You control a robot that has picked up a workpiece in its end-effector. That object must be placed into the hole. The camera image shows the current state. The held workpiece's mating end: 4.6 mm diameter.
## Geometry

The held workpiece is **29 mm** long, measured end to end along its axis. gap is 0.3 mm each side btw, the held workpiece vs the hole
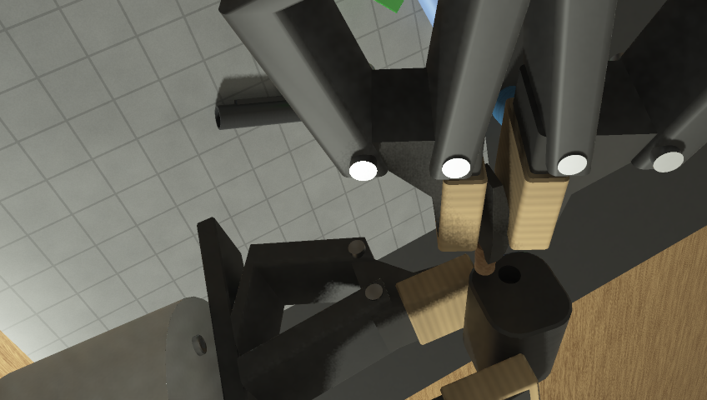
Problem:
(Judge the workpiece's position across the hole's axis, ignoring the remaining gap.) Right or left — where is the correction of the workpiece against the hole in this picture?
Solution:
Right

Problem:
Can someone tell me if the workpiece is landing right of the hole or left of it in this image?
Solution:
It's landing left of it.

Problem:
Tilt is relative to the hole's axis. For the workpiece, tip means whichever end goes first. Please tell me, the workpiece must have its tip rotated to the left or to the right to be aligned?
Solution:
To the left.

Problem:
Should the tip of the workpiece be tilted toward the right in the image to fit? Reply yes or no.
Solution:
no

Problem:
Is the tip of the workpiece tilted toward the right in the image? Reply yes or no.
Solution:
yes
